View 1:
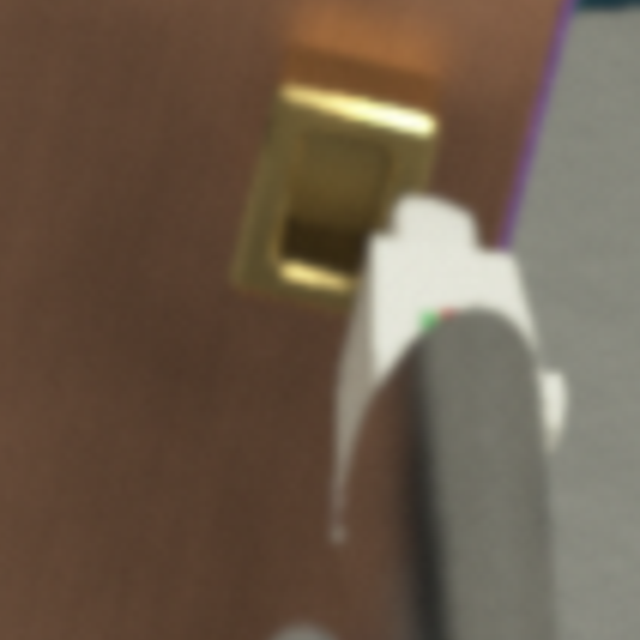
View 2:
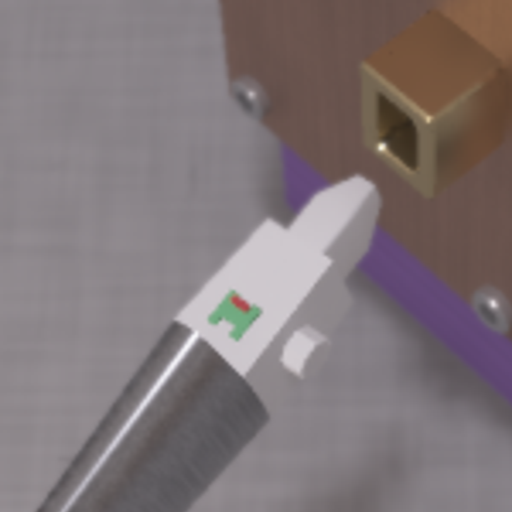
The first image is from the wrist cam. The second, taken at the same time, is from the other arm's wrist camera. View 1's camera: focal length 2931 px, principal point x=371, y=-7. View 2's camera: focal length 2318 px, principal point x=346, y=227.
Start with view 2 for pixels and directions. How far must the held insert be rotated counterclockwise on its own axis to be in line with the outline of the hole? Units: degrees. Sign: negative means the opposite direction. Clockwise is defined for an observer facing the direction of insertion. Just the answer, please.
-1.9

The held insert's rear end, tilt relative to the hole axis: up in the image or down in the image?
Down

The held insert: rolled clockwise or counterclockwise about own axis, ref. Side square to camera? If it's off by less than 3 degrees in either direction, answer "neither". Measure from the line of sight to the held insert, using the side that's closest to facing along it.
Counterclockwise

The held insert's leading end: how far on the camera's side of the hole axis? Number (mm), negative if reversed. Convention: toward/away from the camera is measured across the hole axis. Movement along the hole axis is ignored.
5

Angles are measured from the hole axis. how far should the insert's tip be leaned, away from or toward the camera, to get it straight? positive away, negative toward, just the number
+8.0°

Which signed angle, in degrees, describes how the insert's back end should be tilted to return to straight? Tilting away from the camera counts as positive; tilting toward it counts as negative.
-8.0°
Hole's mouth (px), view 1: x=333, y=209
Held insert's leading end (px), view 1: x=416, y=224
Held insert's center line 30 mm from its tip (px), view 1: x=450, y=575
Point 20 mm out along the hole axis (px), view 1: x=315, y=335
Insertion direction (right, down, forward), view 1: [0.04, -0.27, 0.96]
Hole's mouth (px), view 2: x=394, y=133
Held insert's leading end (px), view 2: x=369, y=188
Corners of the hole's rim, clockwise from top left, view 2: x=374, y=89, x=414, y=123, x=415, y=177, x=375, y=143
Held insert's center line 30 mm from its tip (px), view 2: x=166, y=441
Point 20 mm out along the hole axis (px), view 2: x=238, y=254
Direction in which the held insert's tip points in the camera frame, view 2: [0.61, -0.76, 0.22]
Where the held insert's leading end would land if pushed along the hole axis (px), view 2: x=428, y=143
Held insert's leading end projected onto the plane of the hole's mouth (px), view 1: x=418, y=181
